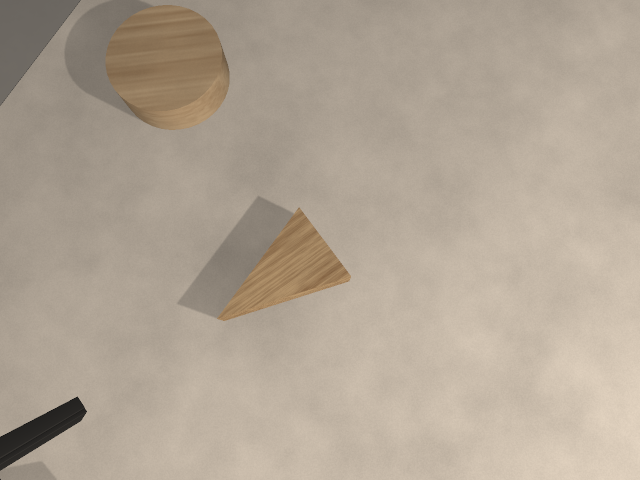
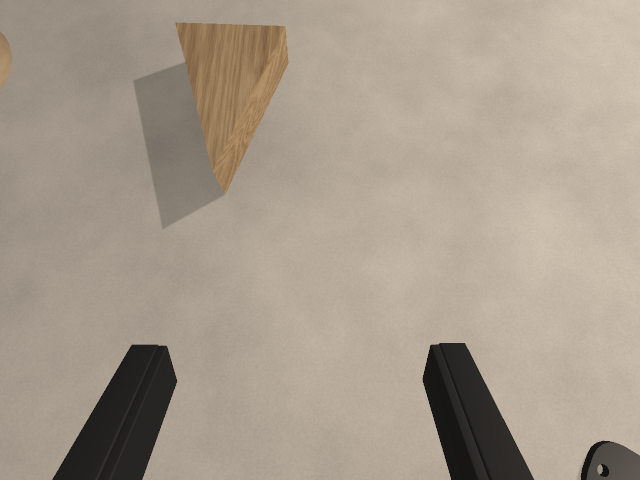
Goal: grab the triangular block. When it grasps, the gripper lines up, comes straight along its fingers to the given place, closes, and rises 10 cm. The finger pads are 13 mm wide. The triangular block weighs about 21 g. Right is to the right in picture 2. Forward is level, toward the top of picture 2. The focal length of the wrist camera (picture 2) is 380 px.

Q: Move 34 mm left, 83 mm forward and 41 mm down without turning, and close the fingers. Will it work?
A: Yes

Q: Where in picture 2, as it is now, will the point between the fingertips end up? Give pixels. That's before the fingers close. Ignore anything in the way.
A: (221, 148)

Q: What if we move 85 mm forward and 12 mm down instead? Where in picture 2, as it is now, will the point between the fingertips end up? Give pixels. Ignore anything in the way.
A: (304, 99)

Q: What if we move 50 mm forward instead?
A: (303, 173)
